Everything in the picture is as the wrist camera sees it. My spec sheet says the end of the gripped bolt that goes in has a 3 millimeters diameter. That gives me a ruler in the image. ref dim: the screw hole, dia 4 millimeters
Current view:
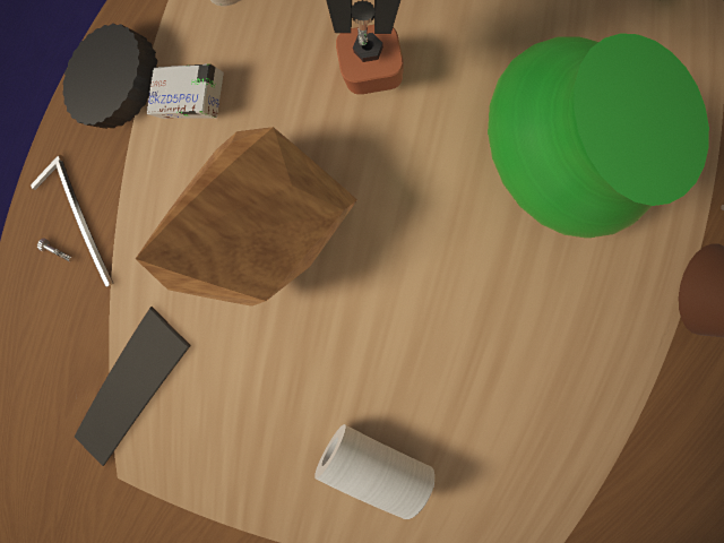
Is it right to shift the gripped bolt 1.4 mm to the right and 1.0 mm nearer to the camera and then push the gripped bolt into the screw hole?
Not yet. Swing the gripped bolt's rear end 5° to the left, pivoting on its lower end. Then make that move, and guide it straight in.
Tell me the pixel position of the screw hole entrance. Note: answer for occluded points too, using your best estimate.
[367, 45]
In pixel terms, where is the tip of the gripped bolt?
[362, 41]
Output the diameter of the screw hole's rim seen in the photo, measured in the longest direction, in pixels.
11 px
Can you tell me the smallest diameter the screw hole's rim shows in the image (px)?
10 px
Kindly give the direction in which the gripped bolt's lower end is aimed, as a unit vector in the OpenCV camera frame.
[0.00, -0.18, 0.98]
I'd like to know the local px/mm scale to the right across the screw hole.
2.8
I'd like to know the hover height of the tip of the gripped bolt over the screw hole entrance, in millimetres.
2.0 mm
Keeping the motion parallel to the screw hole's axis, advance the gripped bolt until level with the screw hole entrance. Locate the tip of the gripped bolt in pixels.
[363, 43]
